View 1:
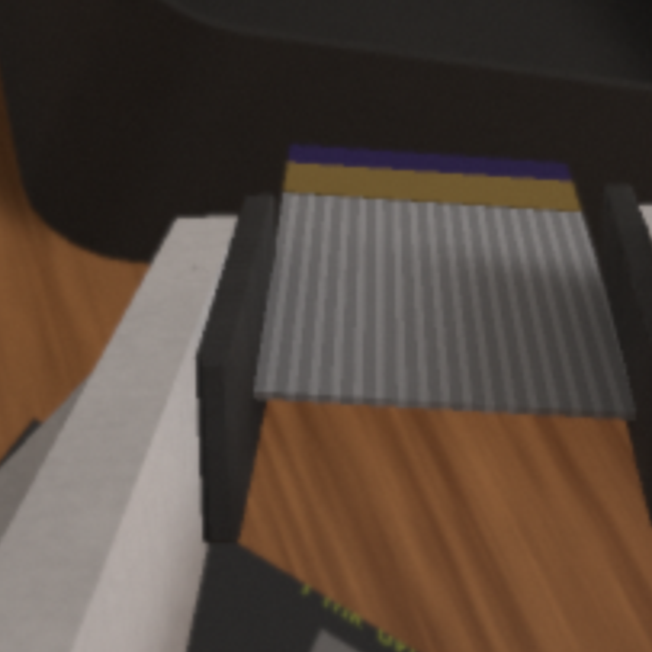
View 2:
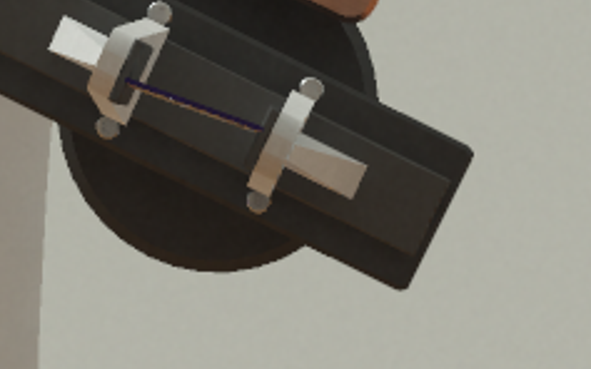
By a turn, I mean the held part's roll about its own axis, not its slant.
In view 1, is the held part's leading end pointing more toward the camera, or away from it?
away
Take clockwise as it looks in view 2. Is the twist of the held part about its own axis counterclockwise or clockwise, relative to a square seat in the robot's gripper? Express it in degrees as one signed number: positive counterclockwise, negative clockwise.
6
